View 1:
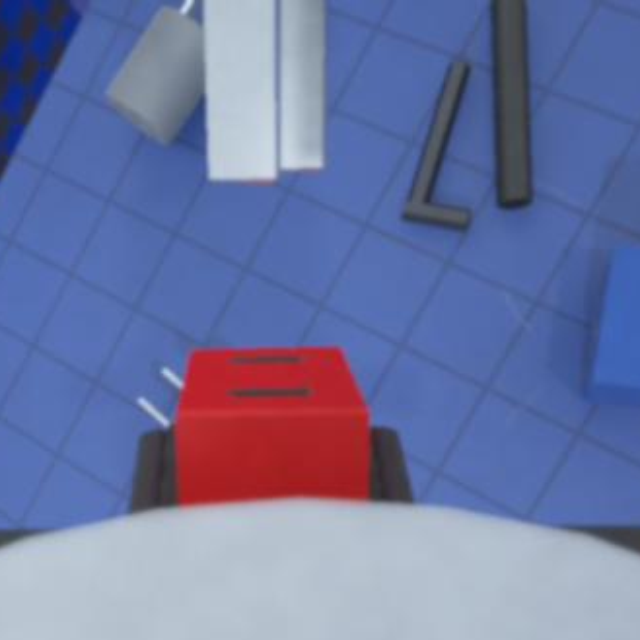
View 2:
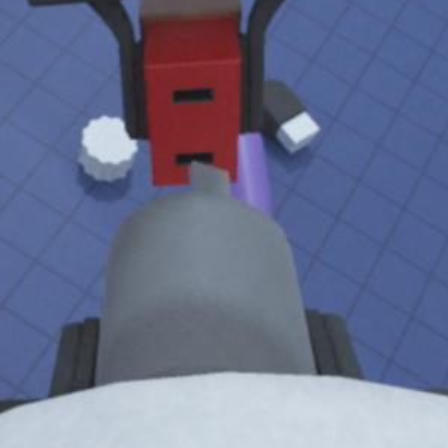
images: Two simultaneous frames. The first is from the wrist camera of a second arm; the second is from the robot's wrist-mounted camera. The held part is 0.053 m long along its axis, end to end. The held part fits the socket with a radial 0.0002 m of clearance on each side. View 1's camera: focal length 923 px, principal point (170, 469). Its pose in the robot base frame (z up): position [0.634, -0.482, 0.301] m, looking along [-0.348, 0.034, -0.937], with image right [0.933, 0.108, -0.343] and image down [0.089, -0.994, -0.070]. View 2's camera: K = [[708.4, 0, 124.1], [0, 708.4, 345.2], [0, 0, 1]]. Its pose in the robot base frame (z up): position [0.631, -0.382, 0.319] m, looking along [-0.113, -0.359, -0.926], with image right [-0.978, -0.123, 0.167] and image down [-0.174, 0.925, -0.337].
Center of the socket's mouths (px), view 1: (267, 374)
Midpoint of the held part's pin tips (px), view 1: (270, 176)
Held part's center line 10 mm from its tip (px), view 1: (270, 61)
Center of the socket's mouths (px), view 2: (193, 128)
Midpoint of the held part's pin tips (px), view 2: (194, 200)
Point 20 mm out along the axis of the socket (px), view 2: (196, 188)
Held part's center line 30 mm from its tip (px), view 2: (200, 318)
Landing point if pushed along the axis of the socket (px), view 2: (191, 145)
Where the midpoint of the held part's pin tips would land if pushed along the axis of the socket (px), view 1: (271, 366)
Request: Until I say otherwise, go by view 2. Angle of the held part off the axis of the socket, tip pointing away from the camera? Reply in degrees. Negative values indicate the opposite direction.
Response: 1
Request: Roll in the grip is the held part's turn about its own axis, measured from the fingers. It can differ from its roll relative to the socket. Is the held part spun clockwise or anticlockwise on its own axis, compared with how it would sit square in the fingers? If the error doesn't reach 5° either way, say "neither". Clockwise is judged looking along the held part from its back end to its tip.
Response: Clockwise
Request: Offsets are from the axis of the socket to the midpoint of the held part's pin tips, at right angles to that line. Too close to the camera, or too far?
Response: Too far.
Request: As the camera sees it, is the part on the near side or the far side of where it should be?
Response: the far side
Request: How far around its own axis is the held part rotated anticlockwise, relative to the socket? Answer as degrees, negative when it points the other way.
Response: -23
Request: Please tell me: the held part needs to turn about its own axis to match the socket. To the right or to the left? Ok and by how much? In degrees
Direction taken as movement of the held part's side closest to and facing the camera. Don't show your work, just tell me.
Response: Left, 23°
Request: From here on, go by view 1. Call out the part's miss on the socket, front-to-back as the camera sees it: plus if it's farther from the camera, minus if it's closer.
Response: +3.4 mm
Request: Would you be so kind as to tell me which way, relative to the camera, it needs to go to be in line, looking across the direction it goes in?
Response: Toward the camera
